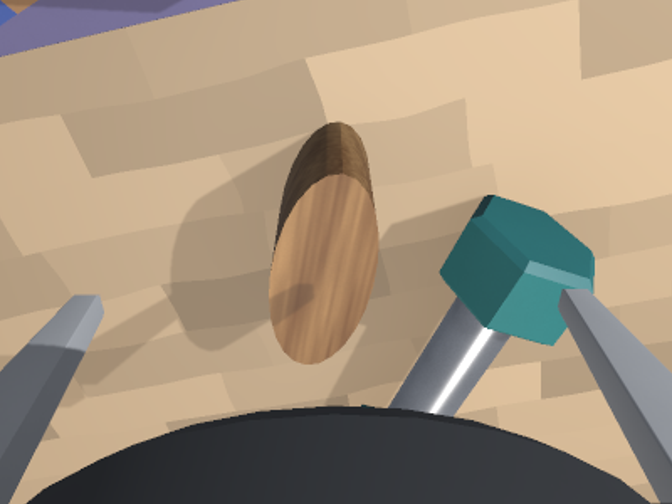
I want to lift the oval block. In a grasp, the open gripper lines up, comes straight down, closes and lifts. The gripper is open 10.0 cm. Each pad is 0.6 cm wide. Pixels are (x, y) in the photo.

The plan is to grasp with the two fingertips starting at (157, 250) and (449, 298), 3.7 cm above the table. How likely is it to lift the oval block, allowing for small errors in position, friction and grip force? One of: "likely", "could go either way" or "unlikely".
could go either way
